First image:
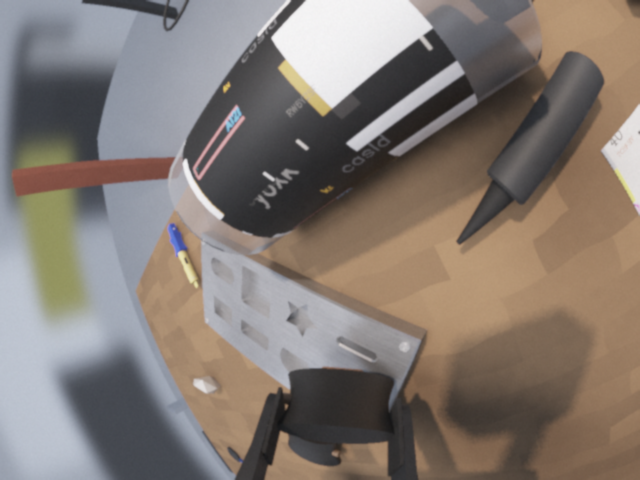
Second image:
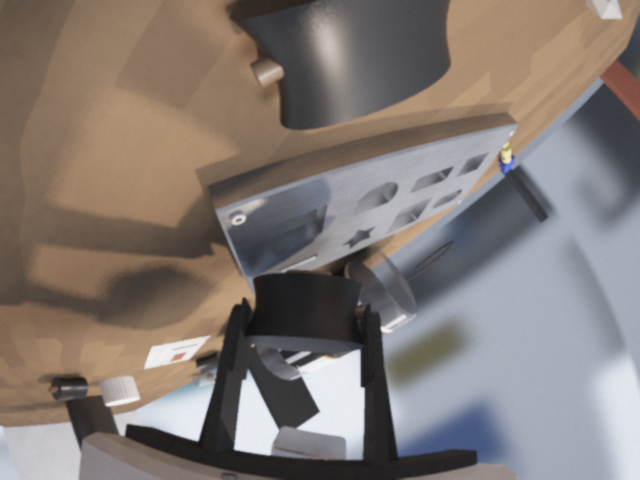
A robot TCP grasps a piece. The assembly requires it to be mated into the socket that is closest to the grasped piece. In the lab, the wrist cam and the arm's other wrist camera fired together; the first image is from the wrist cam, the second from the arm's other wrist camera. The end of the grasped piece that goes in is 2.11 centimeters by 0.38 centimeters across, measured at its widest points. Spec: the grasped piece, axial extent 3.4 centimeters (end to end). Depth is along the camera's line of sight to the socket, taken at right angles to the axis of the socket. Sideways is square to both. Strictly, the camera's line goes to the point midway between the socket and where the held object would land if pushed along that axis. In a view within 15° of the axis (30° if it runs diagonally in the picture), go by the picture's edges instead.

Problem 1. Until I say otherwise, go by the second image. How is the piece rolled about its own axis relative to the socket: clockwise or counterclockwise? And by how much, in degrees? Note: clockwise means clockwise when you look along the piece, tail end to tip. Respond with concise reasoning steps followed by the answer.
Across its tip, its midline runs from (287, 271) to (330, 273)
Matched to the socket, that would run from (287, 270) to (329, 273)
So it's rolled about 2° counterclockwise
=> counterclockwise, 2°

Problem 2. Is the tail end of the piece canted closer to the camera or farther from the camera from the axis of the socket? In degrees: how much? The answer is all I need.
closer, 18°

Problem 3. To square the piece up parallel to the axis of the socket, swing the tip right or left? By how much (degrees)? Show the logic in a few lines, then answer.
Tip at (308, 272)
30 mm back along its center line: (303, 335)
If it were straight, that would be at (339, 331)
The difference has a component of 32.6 px left
At about 2.41 px/mm, that's 32.6 / 2.41 = 13.5 mm
Its tail end leans asin(13.5 / 30) = 27° that way, so its tip points right
=> left, 27°

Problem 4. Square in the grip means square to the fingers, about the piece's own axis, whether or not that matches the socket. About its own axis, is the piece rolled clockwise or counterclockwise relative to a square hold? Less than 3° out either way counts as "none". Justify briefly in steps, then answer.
Across its tip, its midline runs from (287, 271) to (330, 273)
Square in the fingers, that would run from (287, 271) to (330, 273)
So it's rolled about 0°
=> none

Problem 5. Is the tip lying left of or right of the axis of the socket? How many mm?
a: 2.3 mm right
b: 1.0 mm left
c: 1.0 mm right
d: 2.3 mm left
a

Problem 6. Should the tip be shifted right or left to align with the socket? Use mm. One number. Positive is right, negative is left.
-2.3

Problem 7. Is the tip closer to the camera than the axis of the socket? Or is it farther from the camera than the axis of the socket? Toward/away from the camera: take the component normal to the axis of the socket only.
closer

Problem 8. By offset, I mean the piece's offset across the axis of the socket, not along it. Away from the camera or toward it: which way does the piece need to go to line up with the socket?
away
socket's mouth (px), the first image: (356, 349)
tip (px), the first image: (342, 370)
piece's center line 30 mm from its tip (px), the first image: (337, 426)
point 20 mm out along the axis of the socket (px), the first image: (333, 370)
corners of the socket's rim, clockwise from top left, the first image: (338, 336), (376, 355), (374, 362), (337, 342)
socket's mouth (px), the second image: (298, 263)
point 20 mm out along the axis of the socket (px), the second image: (316, 298)
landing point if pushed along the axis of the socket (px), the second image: (300, 255)
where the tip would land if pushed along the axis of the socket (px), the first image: (351, 360)
